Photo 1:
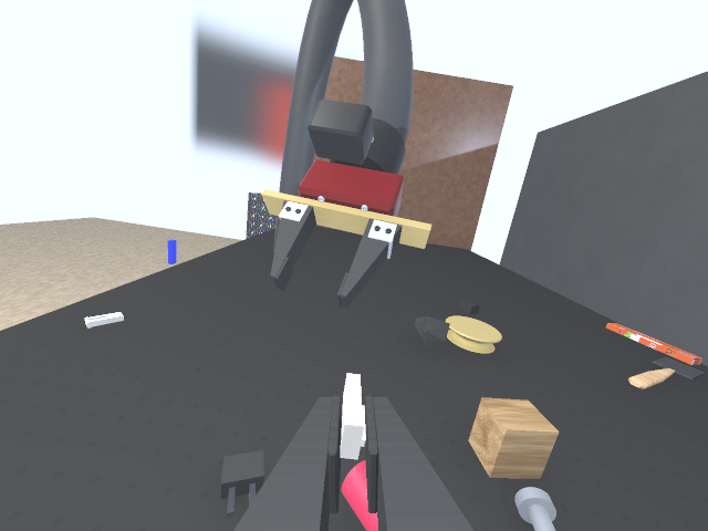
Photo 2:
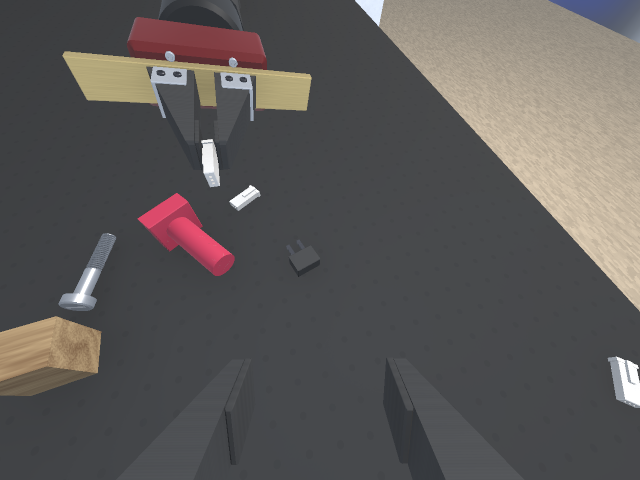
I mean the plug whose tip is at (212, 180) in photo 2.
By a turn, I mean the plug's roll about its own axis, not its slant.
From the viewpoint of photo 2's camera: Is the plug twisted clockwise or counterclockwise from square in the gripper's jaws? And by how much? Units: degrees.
9° counterclockwise
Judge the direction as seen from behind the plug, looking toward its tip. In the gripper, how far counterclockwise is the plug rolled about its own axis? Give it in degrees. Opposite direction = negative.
-9
